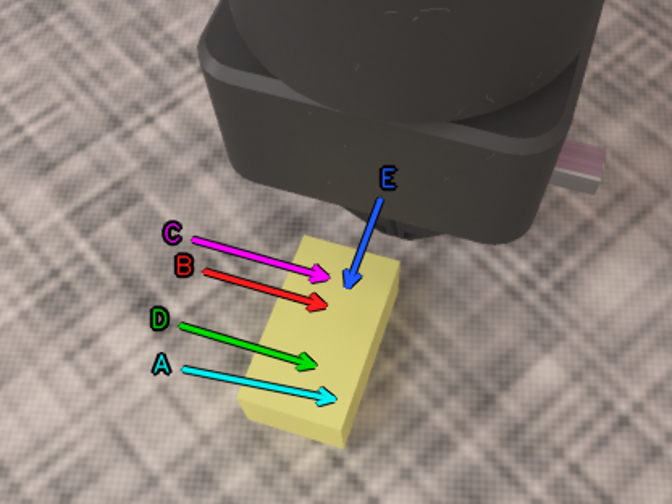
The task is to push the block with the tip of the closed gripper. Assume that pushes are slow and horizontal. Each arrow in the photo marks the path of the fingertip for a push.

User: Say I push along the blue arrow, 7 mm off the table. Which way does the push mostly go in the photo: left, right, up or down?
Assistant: down

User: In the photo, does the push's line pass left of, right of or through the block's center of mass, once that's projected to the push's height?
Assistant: Through it

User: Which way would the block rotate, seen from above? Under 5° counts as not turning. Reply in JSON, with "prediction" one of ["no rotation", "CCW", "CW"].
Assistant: {"prediction": "no rotation"}
